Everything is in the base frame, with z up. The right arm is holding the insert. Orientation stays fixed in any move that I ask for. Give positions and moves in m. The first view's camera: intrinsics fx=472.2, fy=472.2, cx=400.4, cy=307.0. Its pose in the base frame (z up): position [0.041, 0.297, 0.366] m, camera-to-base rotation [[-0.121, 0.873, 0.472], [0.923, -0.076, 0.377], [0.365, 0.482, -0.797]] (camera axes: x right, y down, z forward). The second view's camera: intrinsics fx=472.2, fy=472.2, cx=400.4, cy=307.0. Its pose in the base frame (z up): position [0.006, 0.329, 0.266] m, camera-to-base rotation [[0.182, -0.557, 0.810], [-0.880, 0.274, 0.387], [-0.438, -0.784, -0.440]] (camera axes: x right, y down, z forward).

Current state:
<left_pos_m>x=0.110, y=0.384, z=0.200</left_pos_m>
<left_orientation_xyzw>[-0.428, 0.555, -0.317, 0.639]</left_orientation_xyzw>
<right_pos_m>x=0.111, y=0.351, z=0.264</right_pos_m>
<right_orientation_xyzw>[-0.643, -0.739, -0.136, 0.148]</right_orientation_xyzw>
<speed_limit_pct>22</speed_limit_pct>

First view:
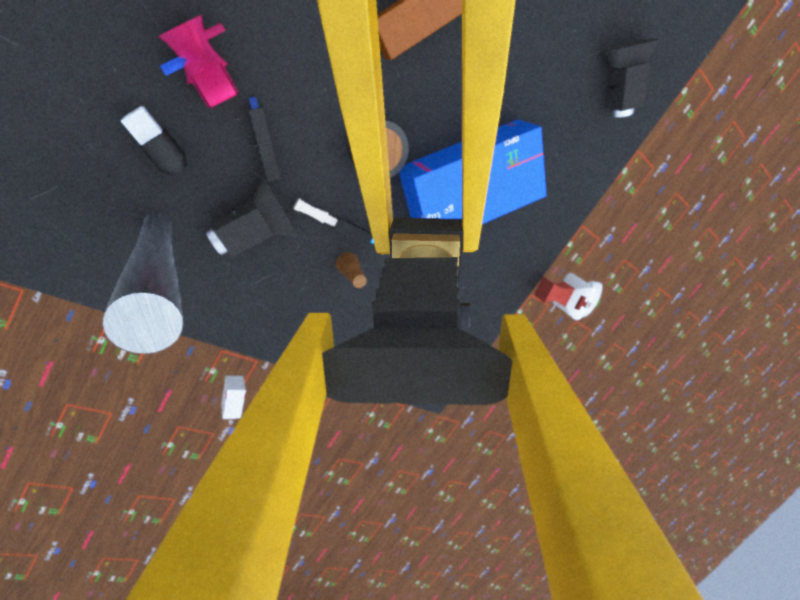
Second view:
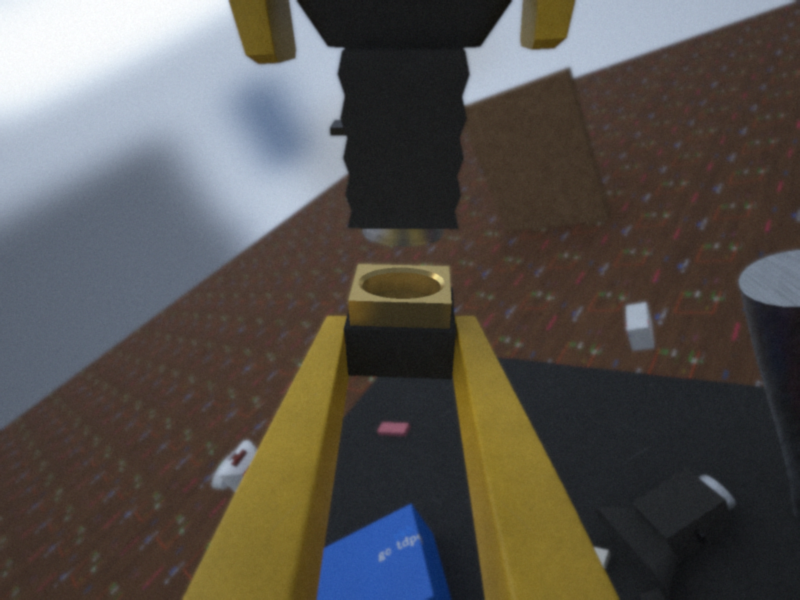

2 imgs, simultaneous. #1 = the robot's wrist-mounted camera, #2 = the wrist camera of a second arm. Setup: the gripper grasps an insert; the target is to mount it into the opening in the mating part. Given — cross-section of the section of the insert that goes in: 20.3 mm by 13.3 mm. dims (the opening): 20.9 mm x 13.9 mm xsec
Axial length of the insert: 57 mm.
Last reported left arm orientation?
[-0.428, 0.555, -0.317, 0.639]
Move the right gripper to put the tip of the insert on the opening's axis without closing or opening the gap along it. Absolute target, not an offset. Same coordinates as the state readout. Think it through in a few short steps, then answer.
Now at x=0.111, y=0.351, z=0.264
Move by x=-0.001, y=0.000, z=0.000
x: 0.111 - 0.001 = 0.110
y: 0.351 + 0.000 = 0.351
z: 0.264 + 0.000 = 0.264
Answer: x=0.110, y=0.351, z=0.264
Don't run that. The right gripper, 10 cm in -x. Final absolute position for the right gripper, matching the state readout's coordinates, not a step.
x=0.011, y=0.351, z=0.264
